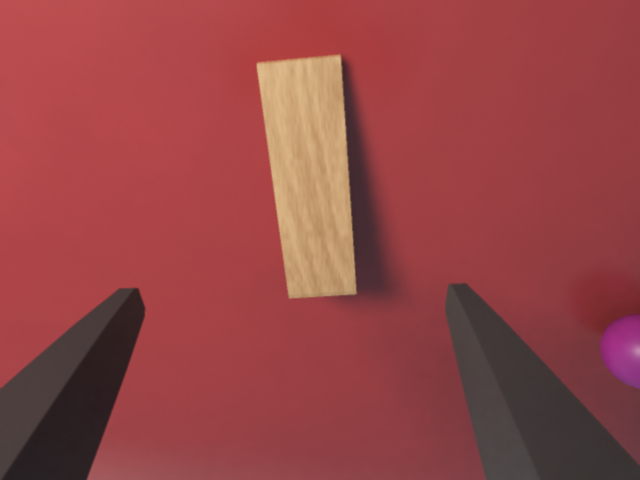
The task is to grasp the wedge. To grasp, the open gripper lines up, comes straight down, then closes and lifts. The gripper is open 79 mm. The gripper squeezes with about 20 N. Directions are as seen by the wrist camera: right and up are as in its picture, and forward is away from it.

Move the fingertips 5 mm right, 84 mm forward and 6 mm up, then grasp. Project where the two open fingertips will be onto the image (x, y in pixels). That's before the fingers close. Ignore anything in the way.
[227, 261] and [403, 258]

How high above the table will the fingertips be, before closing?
12 mm

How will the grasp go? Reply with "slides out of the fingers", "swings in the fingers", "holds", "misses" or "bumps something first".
holds
